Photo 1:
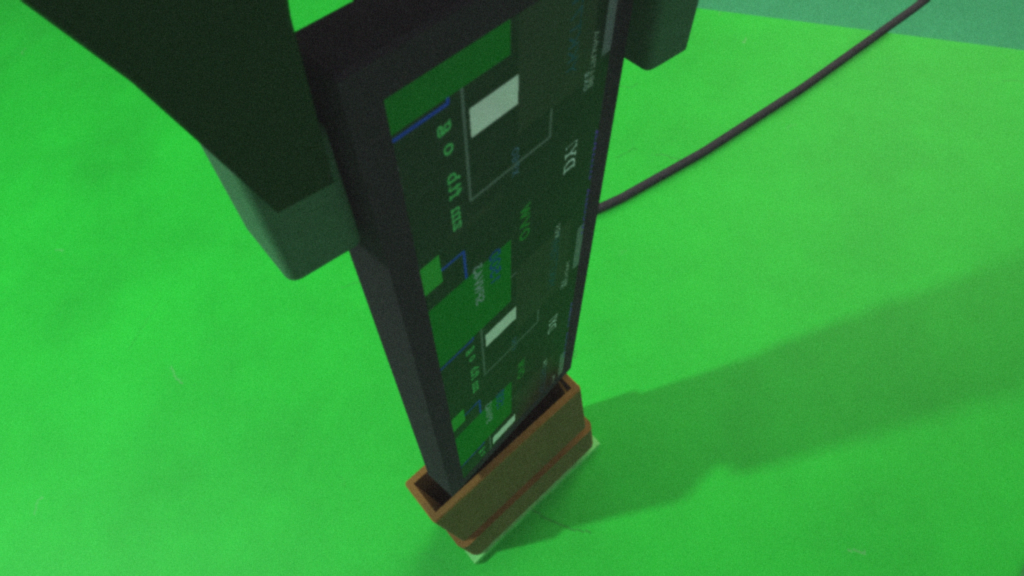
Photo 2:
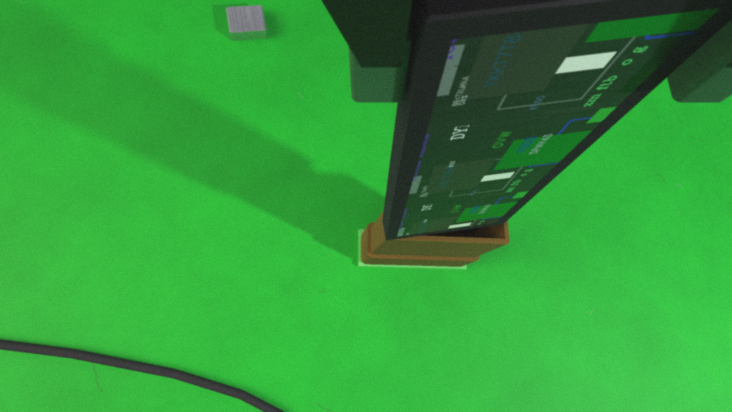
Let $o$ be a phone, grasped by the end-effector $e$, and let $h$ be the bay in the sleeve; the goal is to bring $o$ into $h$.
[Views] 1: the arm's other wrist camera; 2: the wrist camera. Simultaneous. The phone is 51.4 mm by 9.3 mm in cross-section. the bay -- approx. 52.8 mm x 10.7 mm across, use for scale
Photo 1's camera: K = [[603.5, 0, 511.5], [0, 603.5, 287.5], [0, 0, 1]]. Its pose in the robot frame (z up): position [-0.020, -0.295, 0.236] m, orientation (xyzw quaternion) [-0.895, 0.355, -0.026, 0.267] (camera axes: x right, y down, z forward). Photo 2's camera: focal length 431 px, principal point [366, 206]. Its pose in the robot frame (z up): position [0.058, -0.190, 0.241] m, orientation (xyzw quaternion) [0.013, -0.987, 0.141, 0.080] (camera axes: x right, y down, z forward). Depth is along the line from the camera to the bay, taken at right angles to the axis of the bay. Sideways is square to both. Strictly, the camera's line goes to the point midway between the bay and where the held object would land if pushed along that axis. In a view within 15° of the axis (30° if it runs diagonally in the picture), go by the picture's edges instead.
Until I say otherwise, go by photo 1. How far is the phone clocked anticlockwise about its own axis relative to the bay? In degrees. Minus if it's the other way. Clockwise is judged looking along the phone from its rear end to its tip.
8
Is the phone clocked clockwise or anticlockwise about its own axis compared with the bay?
Anticlockwise
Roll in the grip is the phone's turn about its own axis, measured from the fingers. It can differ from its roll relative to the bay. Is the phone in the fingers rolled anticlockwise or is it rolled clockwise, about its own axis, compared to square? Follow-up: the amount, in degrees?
Anticlockwise, 8°
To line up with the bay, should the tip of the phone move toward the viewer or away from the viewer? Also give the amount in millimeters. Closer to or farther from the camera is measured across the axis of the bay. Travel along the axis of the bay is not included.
Toward, 1.2 mm
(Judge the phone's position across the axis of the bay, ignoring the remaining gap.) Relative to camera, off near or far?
Far
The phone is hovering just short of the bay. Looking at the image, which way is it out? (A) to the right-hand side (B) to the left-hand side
A
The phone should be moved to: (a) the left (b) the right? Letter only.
a
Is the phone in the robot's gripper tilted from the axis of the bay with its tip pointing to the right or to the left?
Left
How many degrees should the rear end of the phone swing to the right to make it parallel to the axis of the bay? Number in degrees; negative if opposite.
-10
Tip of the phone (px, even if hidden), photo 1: [503, 419]
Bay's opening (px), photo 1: [494, 434]
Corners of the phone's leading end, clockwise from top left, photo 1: [547, 353], [568, 369], [452, 494], [431, 474]
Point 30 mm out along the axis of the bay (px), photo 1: [474, 400]
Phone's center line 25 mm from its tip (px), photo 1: [502, 380]
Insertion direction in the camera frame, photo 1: [0.14, 0.50, 0.86]
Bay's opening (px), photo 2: [448, 225]
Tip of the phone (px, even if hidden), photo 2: [442, 222]
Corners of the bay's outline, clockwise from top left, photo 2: [390, 210], [503, 216], [505, 238], [391, 234]
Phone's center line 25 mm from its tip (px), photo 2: [453, 204]
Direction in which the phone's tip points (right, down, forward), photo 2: [0.00, 0.31, 0.95]
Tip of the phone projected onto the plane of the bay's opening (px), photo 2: [439, 224]
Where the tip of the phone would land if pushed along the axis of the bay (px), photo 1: [505, 423]
